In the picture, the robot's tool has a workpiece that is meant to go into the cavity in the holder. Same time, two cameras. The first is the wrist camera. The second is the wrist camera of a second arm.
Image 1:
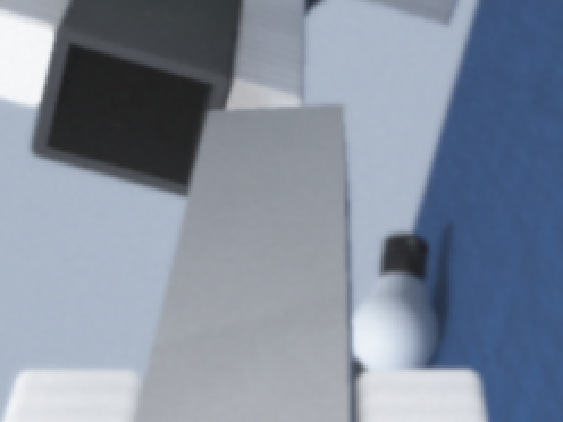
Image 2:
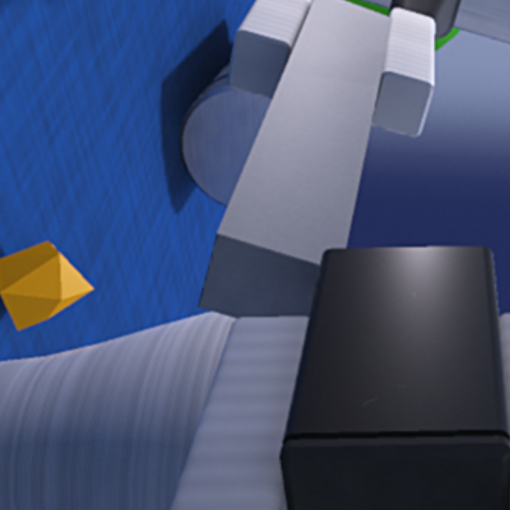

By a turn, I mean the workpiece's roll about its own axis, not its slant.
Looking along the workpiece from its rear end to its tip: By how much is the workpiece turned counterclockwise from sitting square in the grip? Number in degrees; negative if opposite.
3.9
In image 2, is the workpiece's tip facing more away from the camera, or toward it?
toward
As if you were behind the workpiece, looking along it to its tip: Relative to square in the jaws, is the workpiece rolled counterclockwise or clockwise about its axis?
counterclockwise
